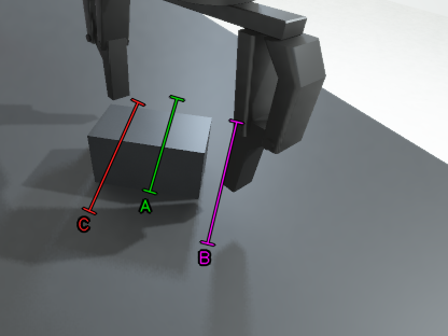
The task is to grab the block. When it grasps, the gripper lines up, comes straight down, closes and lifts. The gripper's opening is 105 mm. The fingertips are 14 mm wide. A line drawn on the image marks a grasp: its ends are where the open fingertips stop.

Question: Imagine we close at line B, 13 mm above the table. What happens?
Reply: The fingers miss it, and close on air.
